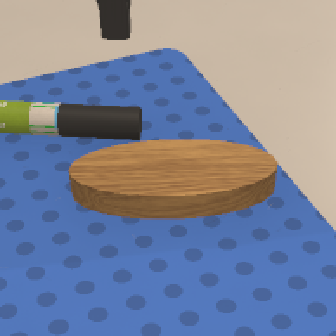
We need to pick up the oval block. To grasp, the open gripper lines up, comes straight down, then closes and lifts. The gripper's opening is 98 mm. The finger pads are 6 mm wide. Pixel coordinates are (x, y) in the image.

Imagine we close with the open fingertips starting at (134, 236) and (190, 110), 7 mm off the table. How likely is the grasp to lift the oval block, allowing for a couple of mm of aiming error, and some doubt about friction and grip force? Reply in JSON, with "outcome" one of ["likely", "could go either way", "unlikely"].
{"outcome": "likely"}
